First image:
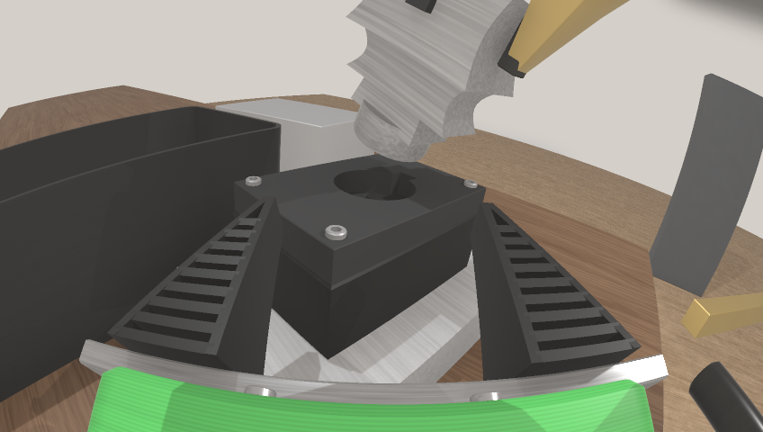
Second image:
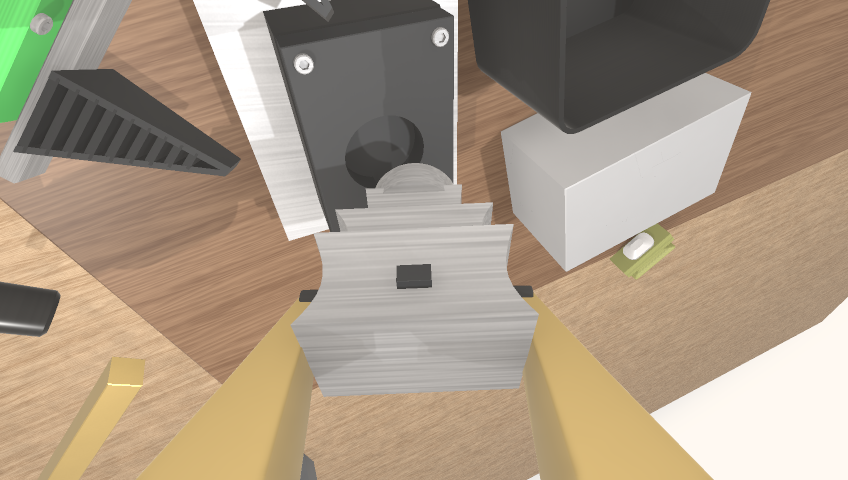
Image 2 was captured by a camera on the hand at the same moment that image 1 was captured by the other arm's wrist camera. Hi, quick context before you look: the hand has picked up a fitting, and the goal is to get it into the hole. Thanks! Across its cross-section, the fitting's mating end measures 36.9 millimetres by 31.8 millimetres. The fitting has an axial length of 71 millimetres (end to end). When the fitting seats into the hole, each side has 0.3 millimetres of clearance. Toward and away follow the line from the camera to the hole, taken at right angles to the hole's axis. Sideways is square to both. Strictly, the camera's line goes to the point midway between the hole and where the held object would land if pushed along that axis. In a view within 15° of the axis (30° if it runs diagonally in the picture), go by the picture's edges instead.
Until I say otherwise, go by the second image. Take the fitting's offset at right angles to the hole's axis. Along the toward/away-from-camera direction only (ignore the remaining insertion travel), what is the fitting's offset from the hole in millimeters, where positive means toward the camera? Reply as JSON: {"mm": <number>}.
{"mm": -12.9}
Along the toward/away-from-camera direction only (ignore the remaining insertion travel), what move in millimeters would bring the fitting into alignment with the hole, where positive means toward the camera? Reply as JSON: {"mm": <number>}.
{"mm": 12.9}
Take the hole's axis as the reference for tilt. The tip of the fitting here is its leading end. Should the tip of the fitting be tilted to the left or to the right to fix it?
The tip should be tilted to the left.
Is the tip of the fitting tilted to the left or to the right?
The tip is tilted to the right.
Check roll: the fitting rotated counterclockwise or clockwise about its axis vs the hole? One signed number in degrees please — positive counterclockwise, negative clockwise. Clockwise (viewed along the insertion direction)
-0.9
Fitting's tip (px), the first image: (389, 139)
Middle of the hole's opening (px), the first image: (375, 183)
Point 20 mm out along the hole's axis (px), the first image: (381, 133)
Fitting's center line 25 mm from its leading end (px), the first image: (414, 86)
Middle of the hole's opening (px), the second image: (385, 154)
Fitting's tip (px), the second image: (415, 196)
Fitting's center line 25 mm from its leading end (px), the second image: (416, 240)
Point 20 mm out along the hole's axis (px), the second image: (403, 182)
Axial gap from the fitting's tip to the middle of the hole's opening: 15.3 mm
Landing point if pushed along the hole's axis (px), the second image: (401, 175)
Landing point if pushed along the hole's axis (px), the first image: (384, 174)
